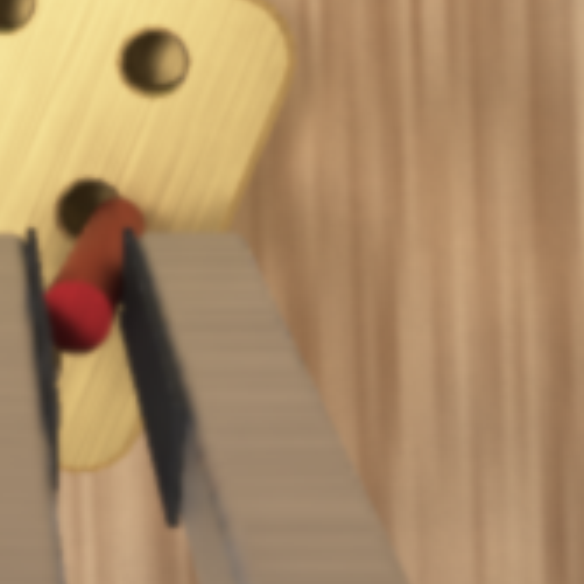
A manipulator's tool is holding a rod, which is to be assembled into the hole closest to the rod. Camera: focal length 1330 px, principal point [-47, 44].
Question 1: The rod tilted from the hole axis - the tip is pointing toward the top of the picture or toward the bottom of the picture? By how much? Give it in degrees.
0 degrees
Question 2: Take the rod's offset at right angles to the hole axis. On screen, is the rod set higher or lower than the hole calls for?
lower
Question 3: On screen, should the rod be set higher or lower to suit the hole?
higher
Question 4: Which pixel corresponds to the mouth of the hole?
[89, 213]
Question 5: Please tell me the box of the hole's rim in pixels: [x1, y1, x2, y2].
[59, 182, 120, 243]
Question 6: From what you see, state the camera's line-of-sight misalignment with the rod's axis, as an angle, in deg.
10 degrees
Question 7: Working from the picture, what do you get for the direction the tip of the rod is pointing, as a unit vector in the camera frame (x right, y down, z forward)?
[0.20, -0.03, 0.98]
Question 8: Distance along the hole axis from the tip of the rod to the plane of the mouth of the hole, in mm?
Can't tell exactly from nearly end-on: about 0 to 6 mm. A look from the side would settle it.
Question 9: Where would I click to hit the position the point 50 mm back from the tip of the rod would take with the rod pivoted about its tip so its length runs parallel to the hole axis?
[77, 311]
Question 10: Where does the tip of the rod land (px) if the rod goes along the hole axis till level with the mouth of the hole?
[118, 223]
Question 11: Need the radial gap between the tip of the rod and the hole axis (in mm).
3.9 mm
